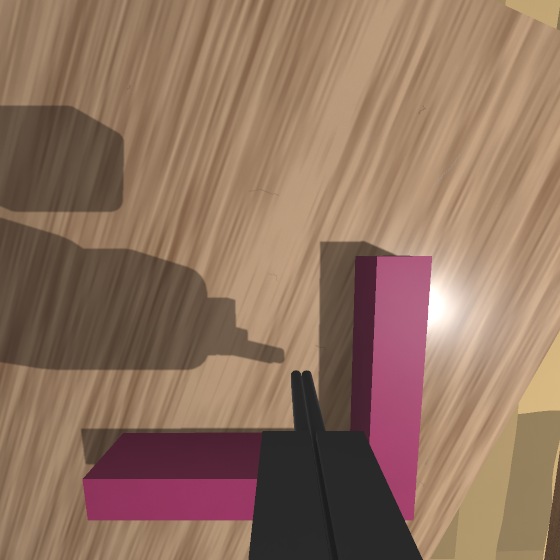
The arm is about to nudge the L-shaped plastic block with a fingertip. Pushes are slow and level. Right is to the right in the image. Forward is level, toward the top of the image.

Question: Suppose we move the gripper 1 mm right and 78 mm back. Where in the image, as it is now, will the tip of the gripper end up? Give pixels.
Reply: (301, 507)

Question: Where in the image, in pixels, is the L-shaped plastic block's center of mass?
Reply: (302, 429)

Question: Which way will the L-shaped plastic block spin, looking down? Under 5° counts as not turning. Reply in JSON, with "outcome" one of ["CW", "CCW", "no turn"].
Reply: {"outcome": "no turn"}
